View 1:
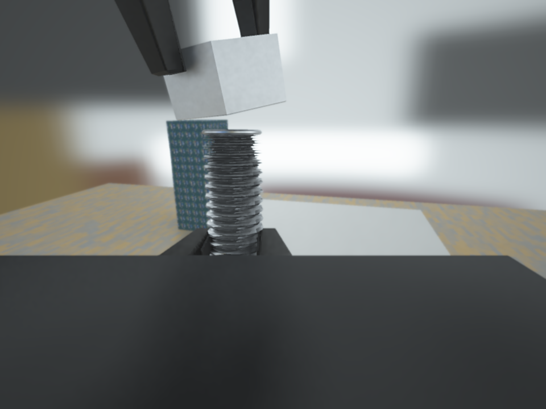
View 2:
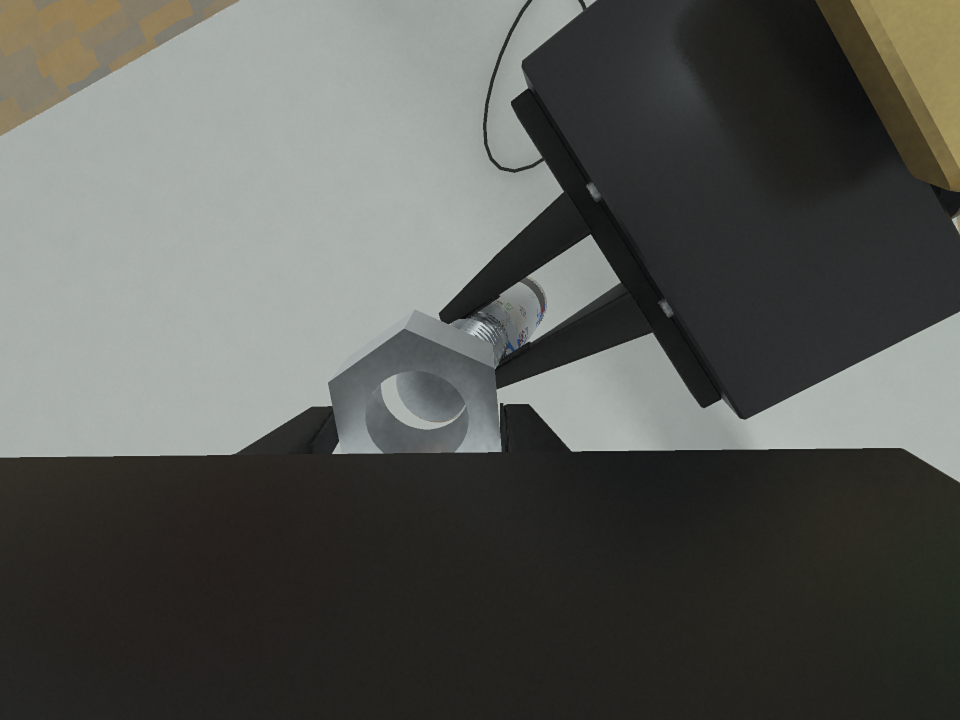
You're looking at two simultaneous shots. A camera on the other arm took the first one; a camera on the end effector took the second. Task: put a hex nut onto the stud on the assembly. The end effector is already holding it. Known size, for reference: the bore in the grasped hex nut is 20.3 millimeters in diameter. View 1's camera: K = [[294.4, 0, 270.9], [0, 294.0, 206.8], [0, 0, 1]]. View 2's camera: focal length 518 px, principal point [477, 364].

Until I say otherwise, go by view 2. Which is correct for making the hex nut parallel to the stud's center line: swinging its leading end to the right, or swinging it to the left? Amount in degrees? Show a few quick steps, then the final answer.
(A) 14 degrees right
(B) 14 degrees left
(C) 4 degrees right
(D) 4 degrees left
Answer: Leading end at [425, 388]
10 mm back along its center line: [420, 405]
If it were straight, that would be at [409, 404]
The difference has a component of 11.1 px to the right
At about 4.51 px/mm, that's 11.1 / 4.51 = 2.5 mm
Its rear end leans asin(2.5 / 10) = 14° that way, so its leading end points to the left
So: A

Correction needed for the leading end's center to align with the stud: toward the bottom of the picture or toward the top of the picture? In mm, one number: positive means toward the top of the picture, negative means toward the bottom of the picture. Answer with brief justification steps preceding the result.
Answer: Leading end at [425, 388], stud at [432, 386]
Gap along the axis ≈ 6.6 mm
Pushed straight on, it lands at [435, 379]
Its miss has a component of 6.9 px toward the top of the picture
Scale that way ≈ 3.95 px/mm
Offset = 6.9 / 3.95 = 1.7 mm
So: -1.7

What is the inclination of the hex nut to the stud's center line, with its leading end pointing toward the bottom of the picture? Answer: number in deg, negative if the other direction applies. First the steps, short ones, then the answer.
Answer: Leading end at [425, 388]
10 mm back along its center line: [420, 405]
If it were straight, that would be at [409, 404]
The difference has a component of 1.0 px toward the bottom of the picture
At about 4.47 px/mm, that's 1.0 / 4.47 = 0.2 mm
Its rear end leans asin(0.2 / 10) = 1° that way, so its leading end points toward the top of the picture
So: -1

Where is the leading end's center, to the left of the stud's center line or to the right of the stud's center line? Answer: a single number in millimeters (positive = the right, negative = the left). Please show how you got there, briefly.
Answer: Leading end at [425, 388], stud at [432, 386]
Gap along the axis ≈ 6.6 mm
Pushed straight on, it lands at [435, 379]
Its miss has a component of 3.1 px to the right
Scale that way ≈ 3.97 px/mm
Offset = 3.1 / 3.97 = 0.8 mm
So: 0.8

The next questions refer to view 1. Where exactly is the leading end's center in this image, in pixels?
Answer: [234, 107]

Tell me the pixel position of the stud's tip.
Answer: [232, 129]

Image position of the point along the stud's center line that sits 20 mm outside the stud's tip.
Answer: [230, 62]

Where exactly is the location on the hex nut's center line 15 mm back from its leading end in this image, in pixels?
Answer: [223, 54]

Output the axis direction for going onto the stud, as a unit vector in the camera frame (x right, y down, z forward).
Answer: [0.00, 0.97, 0.24]

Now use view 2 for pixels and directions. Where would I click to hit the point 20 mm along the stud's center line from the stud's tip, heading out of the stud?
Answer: [399, 417]

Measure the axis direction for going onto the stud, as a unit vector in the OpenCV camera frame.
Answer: [0.25, -0.28, 0.93]

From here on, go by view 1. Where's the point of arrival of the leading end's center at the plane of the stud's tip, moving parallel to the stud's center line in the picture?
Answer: [234, 129]
